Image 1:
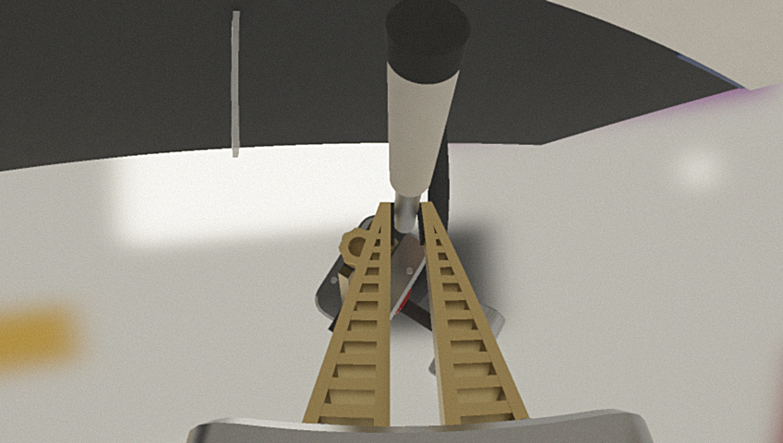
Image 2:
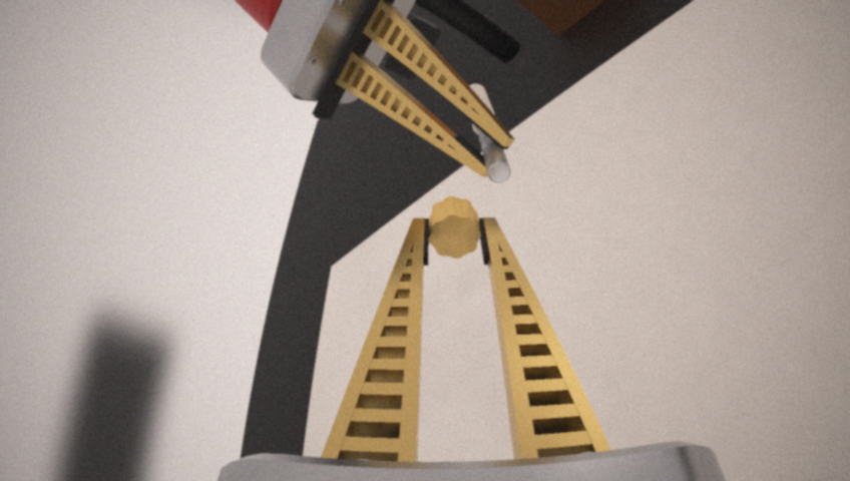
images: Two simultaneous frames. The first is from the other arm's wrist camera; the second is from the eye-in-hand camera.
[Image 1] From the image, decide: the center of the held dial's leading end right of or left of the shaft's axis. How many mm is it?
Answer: Left, 20.3 mm

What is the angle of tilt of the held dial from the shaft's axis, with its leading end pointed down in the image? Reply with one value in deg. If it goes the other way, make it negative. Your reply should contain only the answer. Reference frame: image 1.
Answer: 0

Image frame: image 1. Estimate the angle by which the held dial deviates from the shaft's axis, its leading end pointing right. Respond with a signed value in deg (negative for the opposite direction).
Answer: 0

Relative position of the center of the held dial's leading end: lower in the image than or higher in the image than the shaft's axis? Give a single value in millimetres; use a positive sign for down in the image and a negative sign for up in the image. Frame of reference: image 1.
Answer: 8.2

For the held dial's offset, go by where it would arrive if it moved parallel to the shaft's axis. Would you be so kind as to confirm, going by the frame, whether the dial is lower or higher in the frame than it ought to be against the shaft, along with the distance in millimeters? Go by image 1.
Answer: Lower, 8.2 mm
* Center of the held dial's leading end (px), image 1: [358, 246]
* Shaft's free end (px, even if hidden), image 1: [404, 223]
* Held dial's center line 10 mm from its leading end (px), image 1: [360, 250]
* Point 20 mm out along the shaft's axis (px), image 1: [403, 233]
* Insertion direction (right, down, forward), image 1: [0.00, -0.25, -0.97]
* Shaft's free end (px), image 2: [499, 173]
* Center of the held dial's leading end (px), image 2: [453, 217]
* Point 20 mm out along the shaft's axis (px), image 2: [506, 198]
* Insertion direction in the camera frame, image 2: [0.02, -0.56, 0.83]
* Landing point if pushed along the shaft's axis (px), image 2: [452, 203]
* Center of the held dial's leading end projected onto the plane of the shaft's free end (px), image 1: [356, 242]
